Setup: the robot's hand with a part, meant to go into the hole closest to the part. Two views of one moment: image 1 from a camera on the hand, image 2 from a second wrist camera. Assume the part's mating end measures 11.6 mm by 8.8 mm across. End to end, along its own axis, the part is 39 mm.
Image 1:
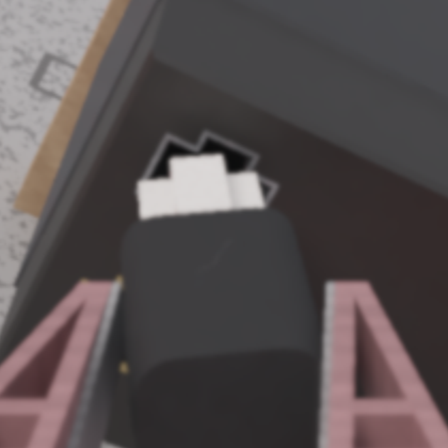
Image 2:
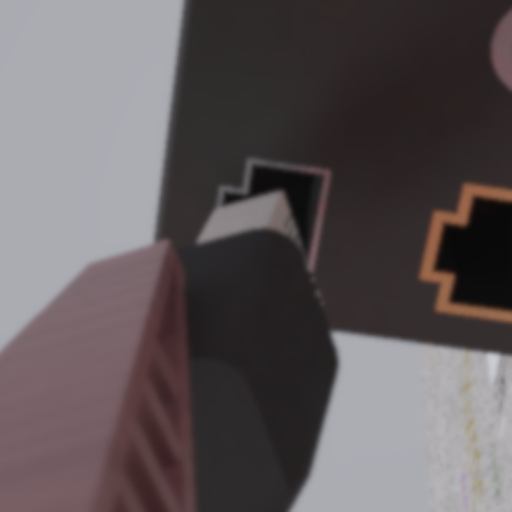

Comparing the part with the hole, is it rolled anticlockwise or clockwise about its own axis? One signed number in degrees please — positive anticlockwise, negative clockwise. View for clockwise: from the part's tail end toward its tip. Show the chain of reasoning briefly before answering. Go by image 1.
Across its tip, its midline runs from [141, 210] to [256, 201]
Matched to the hole, that would run from [146, 185] to [250, 226]
So it's rolled about 28° anticlockwise
Answer: 28
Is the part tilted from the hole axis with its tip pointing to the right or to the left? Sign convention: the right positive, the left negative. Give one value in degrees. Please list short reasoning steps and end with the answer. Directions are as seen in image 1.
Tip at [198, 206]
30 mm back along its center line: [223, 364]
If it were straight, that would be at [162, 387]
The difference has a component of 55.4 px to the right
At about 12.11 px/mm, that's 55.4 / 12.11 = 4.6 mm
Its tail end leans asin(4.6 / 30) = 9° that way, so its tip points to the left
Answer: -9
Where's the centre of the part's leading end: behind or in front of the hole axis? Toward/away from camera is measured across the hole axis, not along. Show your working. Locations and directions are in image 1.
Image 1: tip at [198, 206], hole at [207, 188]
Image 2: tip at [269, 255], hole at [279, 223]
Let g be the gap along the axis, d the offset away from image 1's camera, and s the offset to the right in image 1
s ≈ -0.5 mm
In image 1 it looks 1.9 mm out along the axis: 0.5 g + 0.87 d = 1.9
In image 2 it looks 3.0 mm out along the axis: 0.48 g - 0.16 d - 0.86 s = 3.0
Solving: g = 5.1 mm, d = -0.7 mm
Answer: in front
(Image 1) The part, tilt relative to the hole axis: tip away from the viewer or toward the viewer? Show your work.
Tip at [198, 206]
30 mm back along its center line: [223, 364]
If it were straight, that would be at [162, 387]
The difference has a component of 29.4 px toward the viewer
At about 9.73 px/mm, that's 29.4 / 9.73 = 3.0 mm
Its tail end leans asin(3.0 / 30) = 6° that way, so its tip points away from the viewer
Answer: away
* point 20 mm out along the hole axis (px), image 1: [186, 295]
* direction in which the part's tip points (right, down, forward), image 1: [-0.17, -0.41, 0.89]
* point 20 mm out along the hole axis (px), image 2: [271, 338]
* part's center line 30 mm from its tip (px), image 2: [206, 403]
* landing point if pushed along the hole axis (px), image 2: [271, 228]
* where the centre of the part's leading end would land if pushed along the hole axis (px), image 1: [203, 181]
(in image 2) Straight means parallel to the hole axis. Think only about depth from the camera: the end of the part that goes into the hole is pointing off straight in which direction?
Away from the camera
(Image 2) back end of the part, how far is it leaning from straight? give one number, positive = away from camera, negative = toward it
-8°
